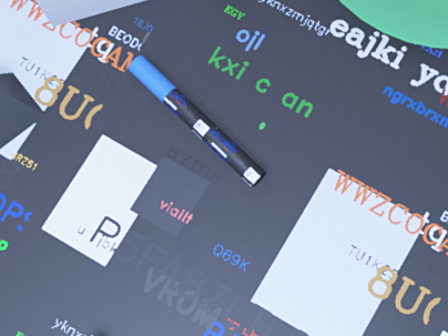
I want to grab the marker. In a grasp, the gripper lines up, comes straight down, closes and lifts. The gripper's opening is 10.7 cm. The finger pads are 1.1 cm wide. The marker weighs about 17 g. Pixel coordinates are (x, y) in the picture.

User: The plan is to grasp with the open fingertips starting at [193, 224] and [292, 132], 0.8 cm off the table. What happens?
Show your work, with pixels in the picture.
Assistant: Way in: clear.
The fingers overlap it by 0.9 cm from their tips.
Width at the pads: 1.5 cm
Once gripped, the pads press on it head-on.
Weight: about 17 g
Center of mass: [196, 120], 6.1 cm horizontally from the middle of where it's gripped
The pads can hold that.
Answer: It's held firmly, and lifts cleanly.
